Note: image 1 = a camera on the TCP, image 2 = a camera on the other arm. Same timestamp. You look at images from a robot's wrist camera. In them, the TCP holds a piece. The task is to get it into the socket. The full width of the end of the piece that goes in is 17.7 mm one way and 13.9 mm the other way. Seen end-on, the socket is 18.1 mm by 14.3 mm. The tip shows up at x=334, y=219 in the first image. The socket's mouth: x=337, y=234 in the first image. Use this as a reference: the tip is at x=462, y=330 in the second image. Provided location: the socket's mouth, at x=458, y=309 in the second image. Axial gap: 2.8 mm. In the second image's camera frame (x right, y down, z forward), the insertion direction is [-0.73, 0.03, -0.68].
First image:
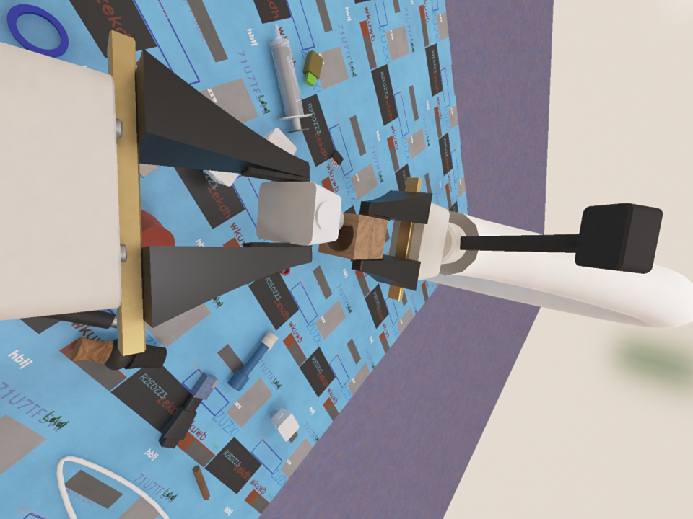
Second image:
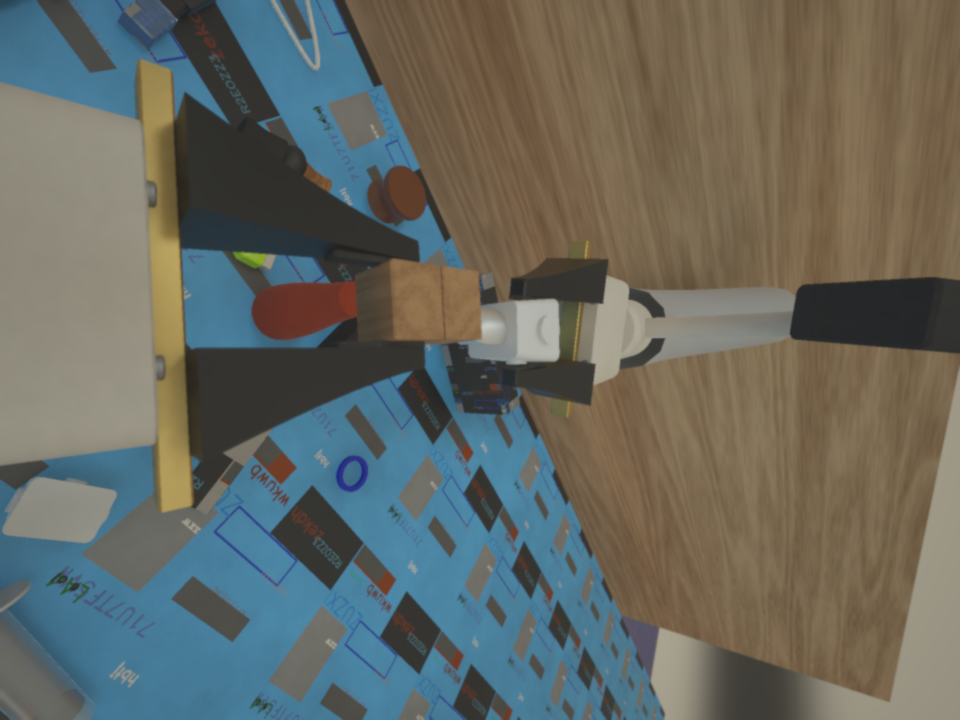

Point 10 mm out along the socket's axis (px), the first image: x=326, y=233
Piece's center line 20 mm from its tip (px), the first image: x=309, y=215
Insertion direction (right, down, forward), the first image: [0.55, -0.02, 0.84]
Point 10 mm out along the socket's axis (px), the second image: x=479, y=311
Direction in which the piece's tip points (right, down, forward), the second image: [-0.73, 0.03, -0.68]
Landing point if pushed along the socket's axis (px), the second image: x=456, y=330
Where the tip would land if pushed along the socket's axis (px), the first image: x=337, y=220

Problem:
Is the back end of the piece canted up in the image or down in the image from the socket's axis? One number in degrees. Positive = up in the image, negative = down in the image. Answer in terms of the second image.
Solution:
0.0

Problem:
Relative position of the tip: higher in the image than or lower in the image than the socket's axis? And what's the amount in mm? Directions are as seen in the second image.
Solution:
7.4 mm lower

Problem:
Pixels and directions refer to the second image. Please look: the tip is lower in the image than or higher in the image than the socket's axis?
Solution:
Lower

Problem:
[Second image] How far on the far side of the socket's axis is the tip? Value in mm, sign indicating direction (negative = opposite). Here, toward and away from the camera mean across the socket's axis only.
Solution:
0.7
